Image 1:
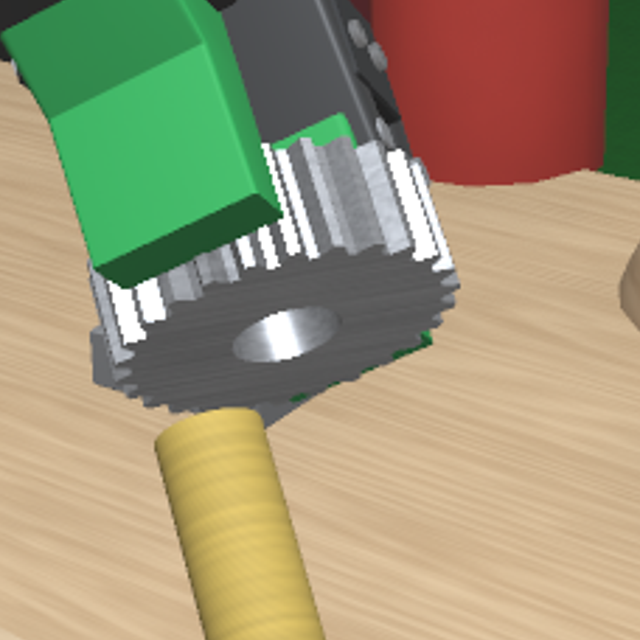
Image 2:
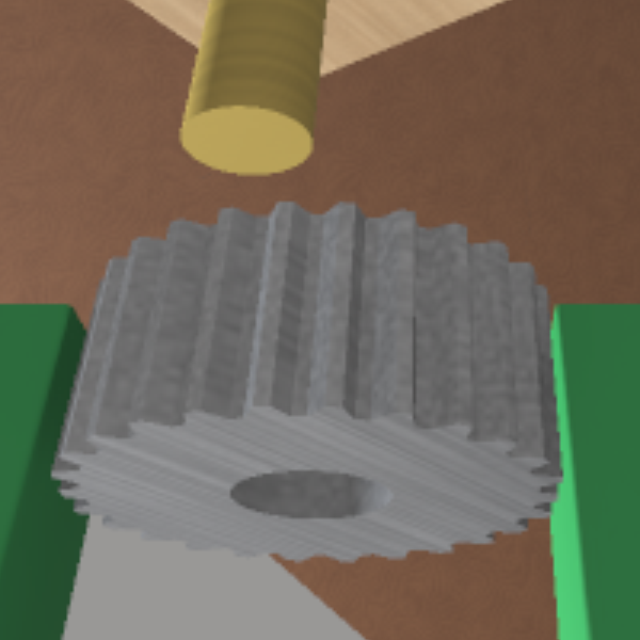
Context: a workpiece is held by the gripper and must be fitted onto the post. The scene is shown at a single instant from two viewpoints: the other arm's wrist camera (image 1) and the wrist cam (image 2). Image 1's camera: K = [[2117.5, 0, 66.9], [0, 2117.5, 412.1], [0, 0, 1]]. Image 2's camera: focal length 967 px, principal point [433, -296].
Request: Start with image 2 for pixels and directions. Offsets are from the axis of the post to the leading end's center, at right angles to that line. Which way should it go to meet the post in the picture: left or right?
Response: Left

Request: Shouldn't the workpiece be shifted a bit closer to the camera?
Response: Yes

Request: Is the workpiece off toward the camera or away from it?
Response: away
